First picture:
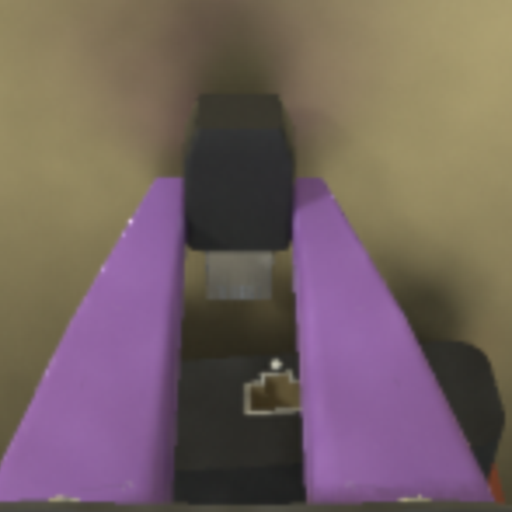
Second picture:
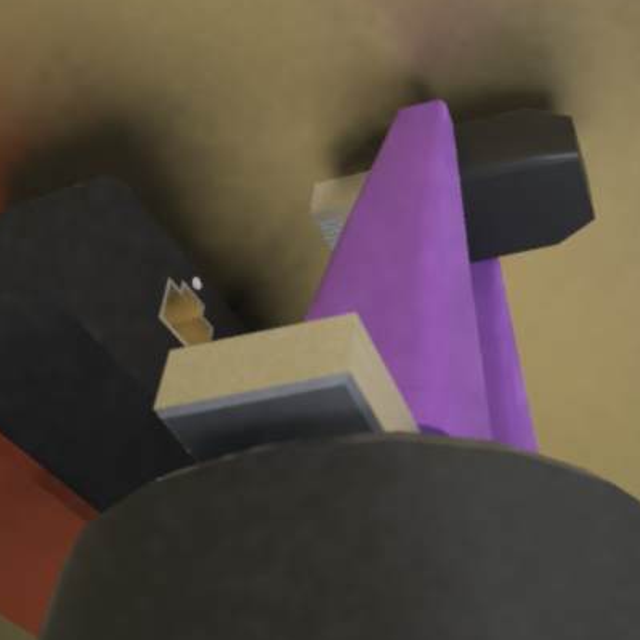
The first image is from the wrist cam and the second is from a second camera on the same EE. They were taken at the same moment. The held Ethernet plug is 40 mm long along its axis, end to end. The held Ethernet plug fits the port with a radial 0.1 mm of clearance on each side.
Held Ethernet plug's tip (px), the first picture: [239, 287]
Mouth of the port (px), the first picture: [278, 396]
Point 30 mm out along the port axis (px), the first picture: [270, 292]
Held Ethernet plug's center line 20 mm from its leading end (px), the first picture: [239, 206]
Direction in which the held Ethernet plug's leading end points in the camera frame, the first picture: [0.00, 0.75, 0.66]
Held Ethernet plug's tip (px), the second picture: [325, 226]
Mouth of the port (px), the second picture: [187, 323]
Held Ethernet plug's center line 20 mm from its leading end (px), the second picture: [452, 197]
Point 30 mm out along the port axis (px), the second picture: [362, 269]
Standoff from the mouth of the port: 26.5 mm
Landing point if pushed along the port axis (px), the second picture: [173, 275]
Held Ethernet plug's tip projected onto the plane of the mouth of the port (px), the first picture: [249, 378]
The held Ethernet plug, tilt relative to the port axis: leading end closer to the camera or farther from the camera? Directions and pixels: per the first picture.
Farther
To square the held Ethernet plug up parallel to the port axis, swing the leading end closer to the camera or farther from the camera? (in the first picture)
Closer
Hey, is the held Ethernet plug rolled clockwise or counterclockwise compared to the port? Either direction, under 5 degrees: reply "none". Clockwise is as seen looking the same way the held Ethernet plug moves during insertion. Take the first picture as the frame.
none
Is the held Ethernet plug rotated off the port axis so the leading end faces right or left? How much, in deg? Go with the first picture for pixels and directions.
4.4 degrees left
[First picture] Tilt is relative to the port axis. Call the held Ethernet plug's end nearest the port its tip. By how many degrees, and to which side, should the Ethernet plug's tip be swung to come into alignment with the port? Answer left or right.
4.4 degrees, right
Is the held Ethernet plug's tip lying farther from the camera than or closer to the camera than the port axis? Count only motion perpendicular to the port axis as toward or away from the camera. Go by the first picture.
Farther
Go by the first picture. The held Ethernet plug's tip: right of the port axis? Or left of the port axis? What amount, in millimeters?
5.5 mm left
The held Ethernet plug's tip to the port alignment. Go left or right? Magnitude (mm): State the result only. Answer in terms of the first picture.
5.5 mm right
